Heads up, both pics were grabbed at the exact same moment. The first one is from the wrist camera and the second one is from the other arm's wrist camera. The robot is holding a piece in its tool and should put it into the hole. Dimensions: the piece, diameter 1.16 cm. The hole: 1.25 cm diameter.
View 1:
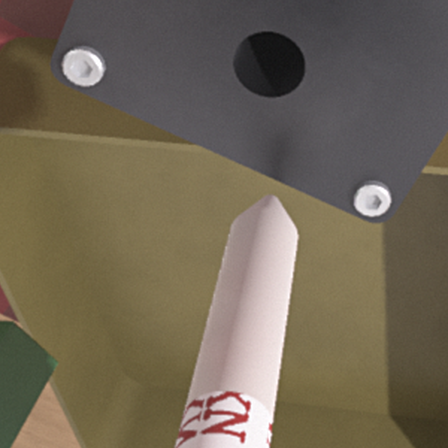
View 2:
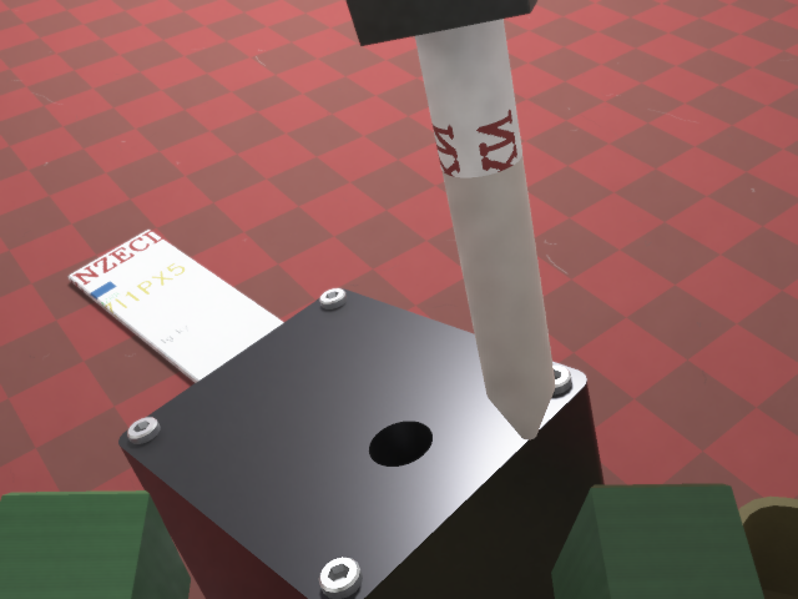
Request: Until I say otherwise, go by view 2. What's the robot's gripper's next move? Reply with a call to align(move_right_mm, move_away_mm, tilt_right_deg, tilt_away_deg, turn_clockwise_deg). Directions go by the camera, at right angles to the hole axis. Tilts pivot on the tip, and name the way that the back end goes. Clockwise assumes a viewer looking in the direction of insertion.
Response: align(-22.8, 11.3, -2, 0, 0)
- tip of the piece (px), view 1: (270, 201)
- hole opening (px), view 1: (269, 65)
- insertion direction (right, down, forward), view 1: [-0.01, -0.47, 0.88]
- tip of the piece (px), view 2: (528, 434)
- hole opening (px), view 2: (400, 443)
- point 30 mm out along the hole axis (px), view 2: (357, 312)
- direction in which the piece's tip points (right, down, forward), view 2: [0.21, 0.84, 0.50]
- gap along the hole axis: 3.8 mm
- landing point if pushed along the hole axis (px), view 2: (532, 450)
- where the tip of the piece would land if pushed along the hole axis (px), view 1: (273, 190)
